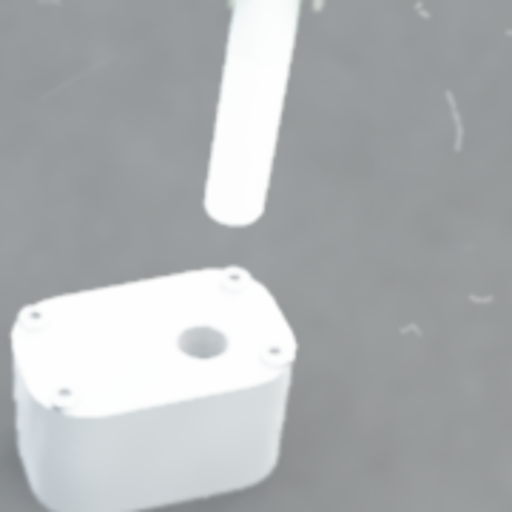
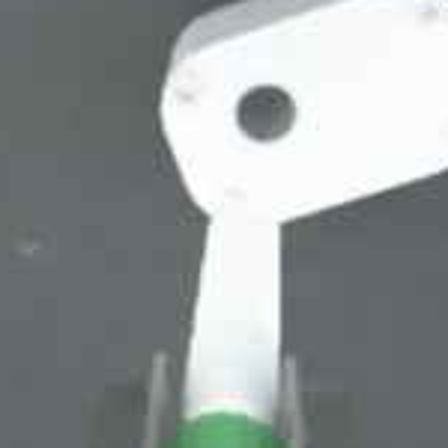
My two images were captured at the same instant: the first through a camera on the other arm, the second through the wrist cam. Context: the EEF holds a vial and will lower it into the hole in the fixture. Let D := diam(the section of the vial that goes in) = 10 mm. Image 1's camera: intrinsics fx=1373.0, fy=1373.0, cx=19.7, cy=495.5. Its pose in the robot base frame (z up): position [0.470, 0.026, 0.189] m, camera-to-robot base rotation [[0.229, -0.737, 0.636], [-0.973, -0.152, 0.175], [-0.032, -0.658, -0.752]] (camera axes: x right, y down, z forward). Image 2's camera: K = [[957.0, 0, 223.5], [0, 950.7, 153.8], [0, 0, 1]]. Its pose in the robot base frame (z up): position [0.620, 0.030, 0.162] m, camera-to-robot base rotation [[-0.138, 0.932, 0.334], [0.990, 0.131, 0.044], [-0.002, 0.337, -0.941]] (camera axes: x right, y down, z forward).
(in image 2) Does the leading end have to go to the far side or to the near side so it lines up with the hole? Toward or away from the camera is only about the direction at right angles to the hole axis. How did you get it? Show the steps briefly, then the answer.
Image 2: leading end at [244, 229], hole at [266, 115]
Image 1: leading end at [233, 209], hole at [202, 339]
Let g be the gap along the axis, d the offset away from image 2's camera, and s the offset to the right in image 2
s ≈ -4.9 mm
In image 2 it looks 16.4 mm out along the axis: 0.3 g + 0.95 d + 0.05 s = 16.4
In image 1 it looks 24.1 mm out along the axis: 0.74 g + 0.66 d - 0.1 s = 24.1
Solving: g = 22.7 mm, d = 10.4 mm
Answer: Near side
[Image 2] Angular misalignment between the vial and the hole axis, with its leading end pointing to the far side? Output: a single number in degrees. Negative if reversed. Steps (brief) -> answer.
If it were straight, the vial would be seen about 24° from end-on
It's seen about 27° from end-on
Its back end leans 27 - 24 = 3° to the far side, so its leading end points to the near side
Answer: -3
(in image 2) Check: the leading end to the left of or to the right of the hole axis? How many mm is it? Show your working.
Leading end at [244, 229], hole at [266, 115]
Gap along the axis ≈ 22.6 mm
Pushed straight in, it lands at [242, 175]
Its miss has a component of 29.5 px left
Scale that way ≈ 5.96 px/mm
Offset = 29.5 / 5.96 = 4.9 mm
Answer: 4.9 mm left
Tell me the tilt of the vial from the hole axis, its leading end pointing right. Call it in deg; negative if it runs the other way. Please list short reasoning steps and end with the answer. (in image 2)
Leading end at [244, 229]
30 mm back along its center line: [234, 345]
If it were straight, that would be at [249, 333]
The difference has a component of 15.2 px left
At about 8.44 px/mm, that's 15.2 / 8.44 = 1.8 mm
Its back end leans asin(1.8 / 30) = 3° that way, so its leading end points right
Answer: 3
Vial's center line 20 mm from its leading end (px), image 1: [249, 111]
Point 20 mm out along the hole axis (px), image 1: [210, 256]
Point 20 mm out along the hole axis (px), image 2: [272, 156]
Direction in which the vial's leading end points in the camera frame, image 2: [0.06, -0.39, 0.92]
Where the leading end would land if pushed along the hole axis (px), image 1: [223, 303]
